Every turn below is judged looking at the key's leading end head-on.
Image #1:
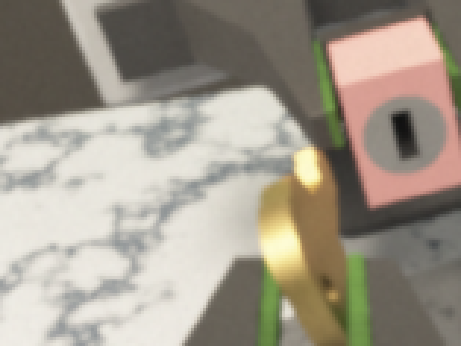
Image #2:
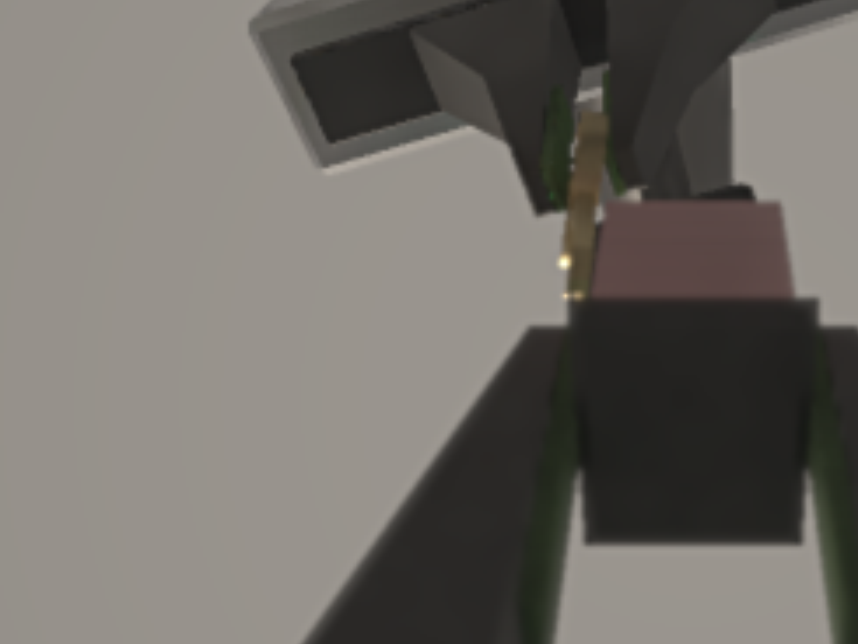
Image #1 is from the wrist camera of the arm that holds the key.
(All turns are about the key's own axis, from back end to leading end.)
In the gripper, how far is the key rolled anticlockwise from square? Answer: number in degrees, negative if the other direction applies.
-27
